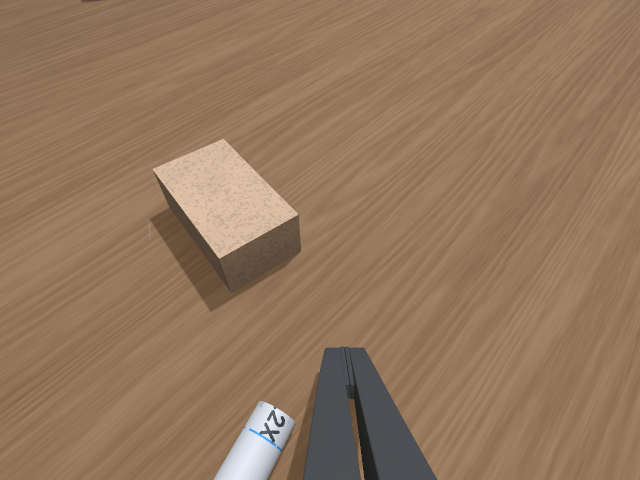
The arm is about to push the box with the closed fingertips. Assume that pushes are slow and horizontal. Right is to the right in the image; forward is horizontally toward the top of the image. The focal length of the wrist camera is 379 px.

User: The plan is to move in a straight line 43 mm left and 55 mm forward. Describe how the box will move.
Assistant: It slides along with almost no turn.

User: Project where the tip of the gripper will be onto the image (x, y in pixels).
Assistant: (254, 245)

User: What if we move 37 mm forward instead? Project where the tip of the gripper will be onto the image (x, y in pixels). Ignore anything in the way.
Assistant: (341, 276)

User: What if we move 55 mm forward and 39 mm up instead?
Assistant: (343, 187)

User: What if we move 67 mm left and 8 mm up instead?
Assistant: (173, 344)

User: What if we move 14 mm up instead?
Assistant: (346, 338)
